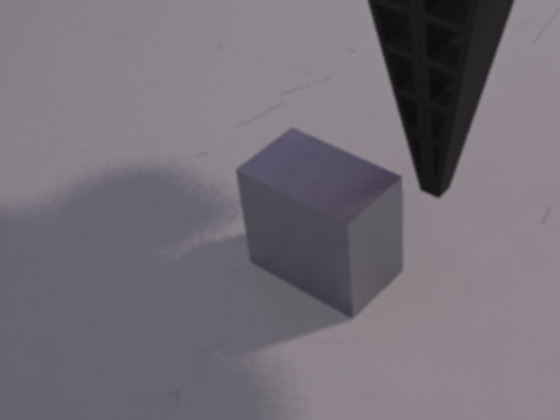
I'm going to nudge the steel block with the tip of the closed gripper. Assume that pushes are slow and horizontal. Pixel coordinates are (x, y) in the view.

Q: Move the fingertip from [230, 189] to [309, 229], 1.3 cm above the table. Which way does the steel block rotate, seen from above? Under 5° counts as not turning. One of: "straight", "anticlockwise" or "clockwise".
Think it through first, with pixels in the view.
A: In the view, it goes mostly right.
The center of mass is at [322, 221]. Projected to the push's height, it's at [323, 236].
The push's line passes through the center of mass.
Pushing right, through the center of mass, slides it with almost no turn.
Answer: straight
